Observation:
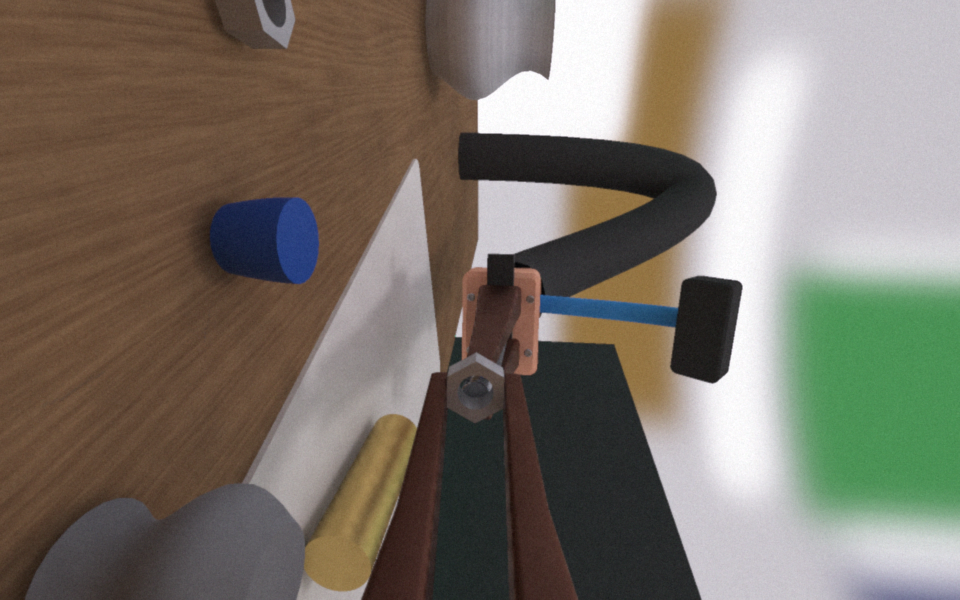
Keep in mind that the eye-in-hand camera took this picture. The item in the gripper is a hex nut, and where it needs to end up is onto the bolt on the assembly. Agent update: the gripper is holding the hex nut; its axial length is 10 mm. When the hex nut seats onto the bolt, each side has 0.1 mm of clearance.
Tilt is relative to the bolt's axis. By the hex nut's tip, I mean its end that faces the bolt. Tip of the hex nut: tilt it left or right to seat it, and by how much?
Right by 7°
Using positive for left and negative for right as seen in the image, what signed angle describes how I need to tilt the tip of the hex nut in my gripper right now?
-7°
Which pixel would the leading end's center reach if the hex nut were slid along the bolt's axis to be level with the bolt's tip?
[476, 380]
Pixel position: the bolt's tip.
[475, 397]
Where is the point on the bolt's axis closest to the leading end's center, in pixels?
[474, 398]
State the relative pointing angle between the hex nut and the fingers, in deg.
27°
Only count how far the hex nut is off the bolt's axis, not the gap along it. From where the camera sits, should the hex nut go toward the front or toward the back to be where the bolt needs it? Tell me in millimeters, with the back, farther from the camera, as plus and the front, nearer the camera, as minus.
+6.3 mm
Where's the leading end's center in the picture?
[475, 381]
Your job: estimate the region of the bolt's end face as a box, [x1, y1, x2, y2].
[460, 382, 490, 411]
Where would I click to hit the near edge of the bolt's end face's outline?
[480, 383]
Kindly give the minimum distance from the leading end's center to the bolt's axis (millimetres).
6.5 mm
